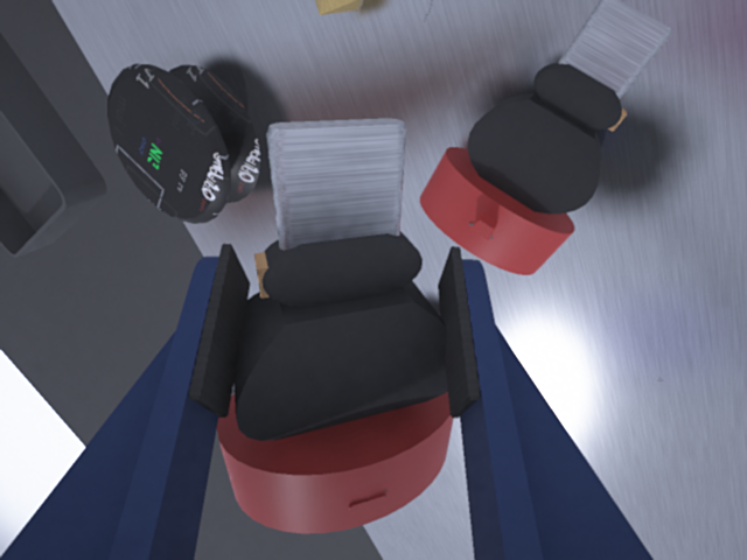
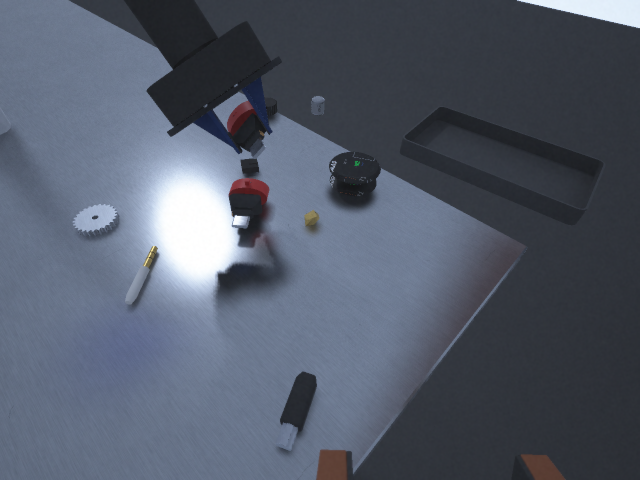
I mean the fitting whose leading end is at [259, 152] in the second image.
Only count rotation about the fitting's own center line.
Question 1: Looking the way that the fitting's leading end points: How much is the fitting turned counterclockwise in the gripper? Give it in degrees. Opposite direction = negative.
-17.4
